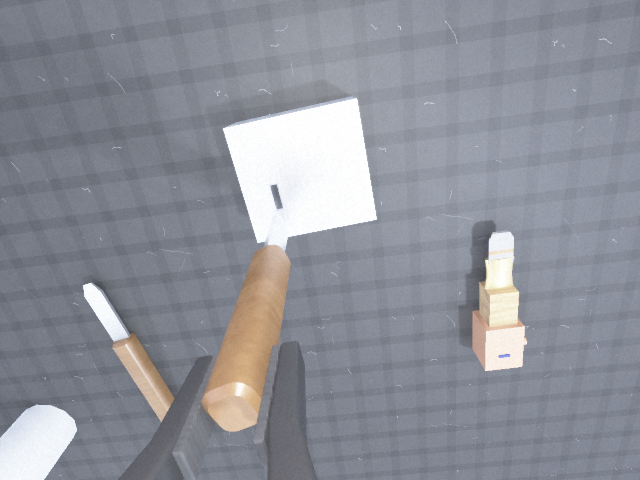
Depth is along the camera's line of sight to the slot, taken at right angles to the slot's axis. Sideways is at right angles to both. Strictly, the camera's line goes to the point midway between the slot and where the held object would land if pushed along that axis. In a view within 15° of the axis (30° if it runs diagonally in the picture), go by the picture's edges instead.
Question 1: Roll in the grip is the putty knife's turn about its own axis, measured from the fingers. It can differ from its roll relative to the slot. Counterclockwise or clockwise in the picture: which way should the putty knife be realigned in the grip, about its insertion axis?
clockwise
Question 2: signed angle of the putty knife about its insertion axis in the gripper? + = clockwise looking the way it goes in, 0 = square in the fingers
-16°
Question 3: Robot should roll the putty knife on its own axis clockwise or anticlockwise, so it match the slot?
clockwise
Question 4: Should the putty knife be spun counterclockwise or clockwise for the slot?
Clockwise
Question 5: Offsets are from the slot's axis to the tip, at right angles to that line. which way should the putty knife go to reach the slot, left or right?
left
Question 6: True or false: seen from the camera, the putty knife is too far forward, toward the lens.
False
